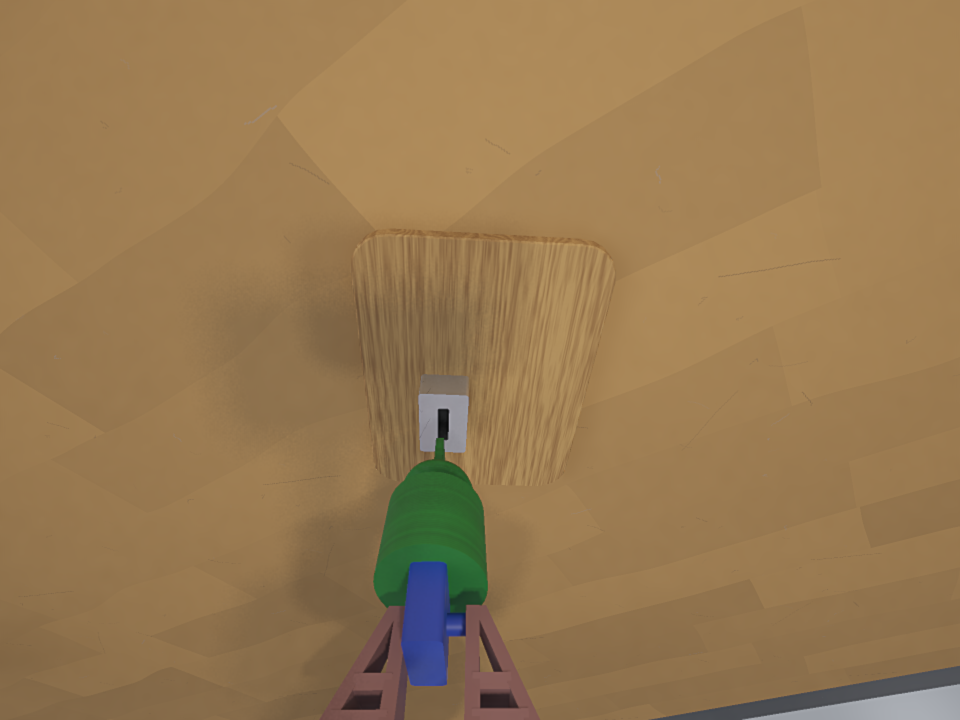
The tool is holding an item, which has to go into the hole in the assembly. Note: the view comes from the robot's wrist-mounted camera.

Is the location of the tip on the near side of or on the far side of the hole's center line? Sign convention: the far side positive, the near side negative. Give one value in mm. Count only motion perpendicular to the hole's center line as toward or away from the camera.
-12.6
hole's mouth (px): [443, 424]
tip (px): [441, 453]
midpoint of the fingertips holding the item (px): [438, 613]
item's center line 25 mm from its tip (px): [435, 536]
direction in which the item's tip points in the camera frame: [-0.01, -0.62, 0.78]
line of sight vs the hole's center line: 46°
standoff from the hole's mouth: 23.0 mm
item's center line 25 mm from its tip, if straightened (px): [435, 536]
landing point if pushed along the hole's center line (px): [445, 396]
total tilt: 0°
